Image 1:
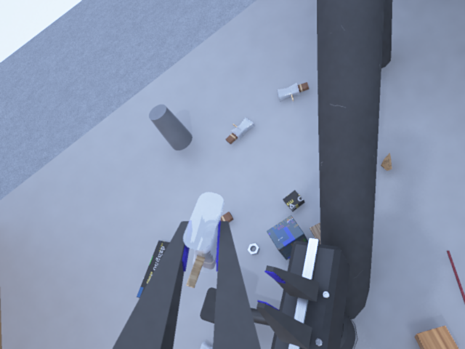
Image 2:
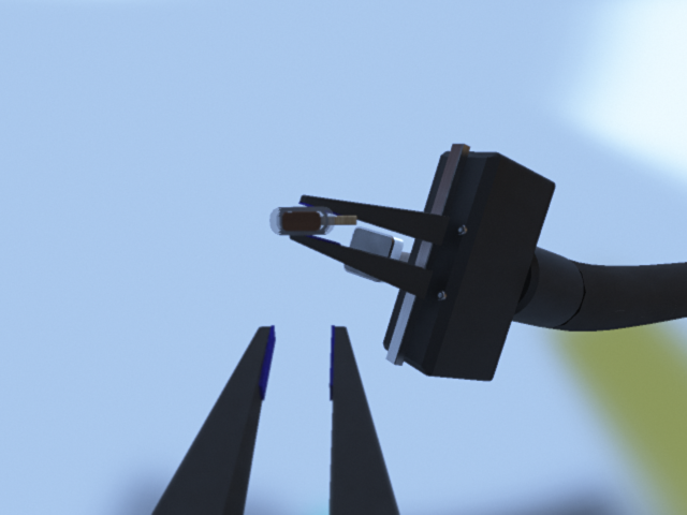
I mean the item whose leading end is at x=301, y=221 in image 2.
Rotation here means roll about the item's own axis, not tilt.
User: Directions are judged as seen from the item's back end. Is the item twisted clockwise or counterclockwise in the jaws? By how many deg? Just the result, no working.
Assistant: clockwise, 17 degrees
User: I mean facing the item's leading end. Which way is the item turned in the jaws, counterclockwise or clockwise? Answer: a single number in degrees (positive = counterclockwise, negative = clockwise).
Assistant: 17
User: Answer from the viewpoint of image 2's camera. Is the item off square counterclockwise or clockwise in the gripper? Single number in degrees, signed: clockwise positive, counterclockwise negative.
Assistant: -17
